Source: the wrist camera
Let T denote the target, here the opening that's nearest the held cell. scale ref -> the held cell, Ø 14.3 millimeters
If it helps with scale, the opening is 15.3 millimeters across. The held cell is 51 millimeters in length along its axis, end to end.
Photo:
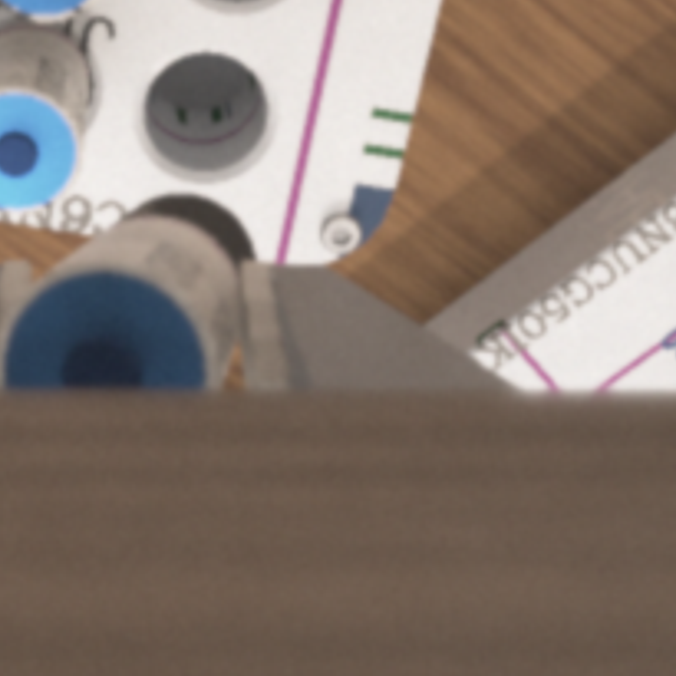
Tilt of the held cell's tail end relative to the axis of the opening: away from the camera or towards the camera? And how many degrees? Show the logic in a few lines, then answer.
Tip at (181, 267)
50 mm back along its center line: (103, 373)
If it were straight, that would be at (202, 574)
The difference has a component of 191.7 px towards the camera
At about 13.74 px/mm, that's 191.7 / 13.74 = 14.0 mm
Its tail end leans asin(14.0 / 50) = 16° that way, so its tip points away from the camera
=> towards, 16°
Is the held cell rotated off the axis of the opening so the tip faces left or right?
right
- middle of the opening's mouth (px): (206, 115)
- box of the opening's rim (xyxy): [142, 54, 269, 175]
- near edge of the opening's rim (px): (200, 54)
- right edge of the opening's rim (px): (268, 109)
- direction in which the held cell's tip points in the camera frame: [0.13, -0.12, 0.98]
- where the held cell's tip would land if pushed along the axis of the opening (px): (171, 116)
